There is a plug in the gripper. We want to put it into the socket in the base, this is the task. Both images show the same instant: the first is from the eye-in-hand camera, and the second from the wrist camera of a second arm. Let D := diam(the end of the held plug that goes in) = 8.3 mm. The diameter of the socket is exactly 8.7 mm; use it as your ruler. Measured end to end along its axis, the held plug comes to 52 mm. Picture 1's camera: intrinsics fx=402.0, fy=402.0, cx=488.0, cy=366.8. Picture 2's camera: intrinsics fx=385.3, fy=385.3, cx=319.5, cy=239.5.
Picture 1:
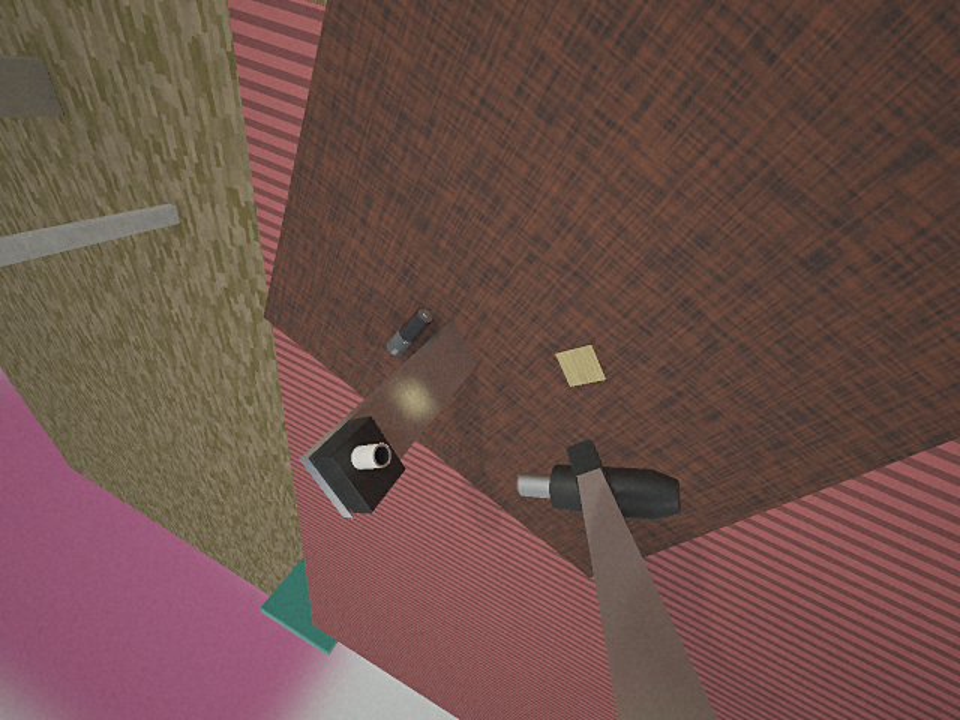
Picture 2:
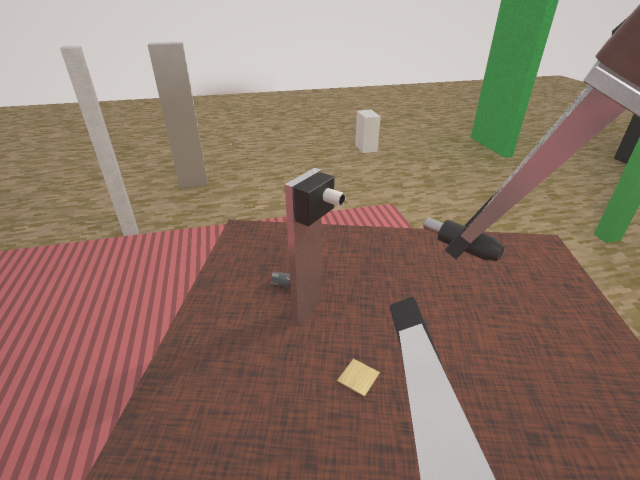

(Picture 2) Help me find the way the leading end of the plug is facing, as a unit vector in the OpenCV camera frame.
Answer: [-0.72, -0.39, 0.57]
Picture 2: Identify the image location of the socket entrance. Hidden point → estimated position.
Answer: [341, 199]
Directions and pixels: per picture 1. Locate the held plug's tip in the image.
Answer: [519, 483]
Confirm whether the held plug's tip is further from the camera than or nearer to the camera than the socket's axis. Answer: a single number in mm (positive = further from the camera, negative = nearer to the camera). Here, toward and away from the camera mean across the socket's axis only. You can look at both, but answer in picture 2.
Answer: -14
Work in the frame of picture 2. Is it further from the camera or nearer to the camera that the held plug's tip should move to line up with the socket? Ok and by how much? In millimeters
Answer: further, 14 mm
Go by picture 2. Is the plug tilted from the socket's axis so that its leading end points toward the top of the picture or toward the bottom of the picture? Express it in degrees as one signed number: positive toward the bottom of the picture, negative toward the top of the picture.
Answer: -4
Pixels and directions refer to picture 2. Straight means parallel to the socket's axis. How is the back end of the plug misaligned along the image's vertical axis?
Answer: Tilted down
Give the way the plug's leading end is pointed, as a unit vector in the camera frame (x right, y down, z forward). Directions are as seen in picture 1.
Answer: [-0.87, 0.06, 0.48]
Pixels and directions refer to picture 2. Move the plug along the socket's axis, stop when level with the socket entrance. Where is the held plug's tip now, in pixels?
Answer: [334, 193]
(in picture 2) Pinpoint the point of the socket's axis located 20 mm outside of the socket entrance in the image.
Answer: [363, 206]
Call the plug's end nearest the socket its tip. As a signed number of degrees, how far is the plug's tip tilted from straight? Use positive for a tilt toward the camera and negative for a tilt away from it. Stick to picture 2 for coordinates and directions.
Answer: -7°
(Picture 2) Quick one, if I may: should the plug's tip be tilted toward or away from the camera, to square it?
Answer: Toward
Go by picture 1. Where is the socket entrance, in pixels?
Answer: [381, 455]
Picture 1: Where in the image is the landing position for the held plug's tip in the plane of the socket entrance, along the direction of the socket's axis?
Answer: [380, 488]
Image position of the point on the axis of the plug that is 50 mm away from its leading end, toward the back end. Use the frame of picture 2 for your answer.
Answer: [497, 252]
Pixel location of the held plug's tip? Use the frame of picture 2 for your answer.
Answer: [425, 222]
